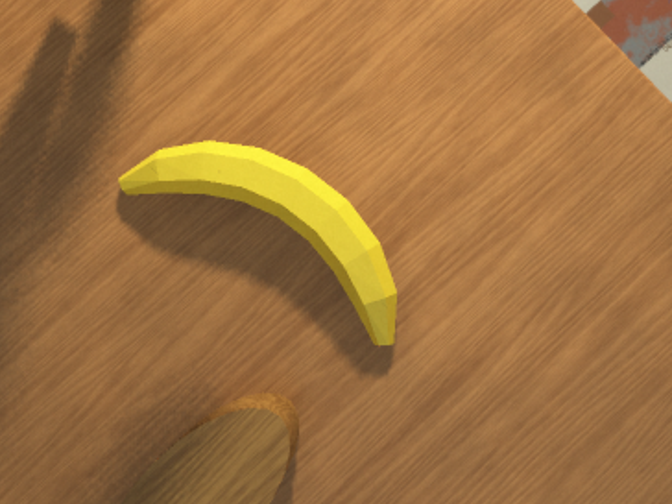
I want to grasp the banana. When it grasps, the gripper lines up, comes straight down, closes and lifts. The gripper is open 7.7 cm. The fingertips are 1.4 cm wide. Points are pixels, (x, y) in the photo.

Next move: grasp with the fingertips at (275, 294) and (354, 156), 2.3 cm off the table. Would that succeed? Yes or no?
No
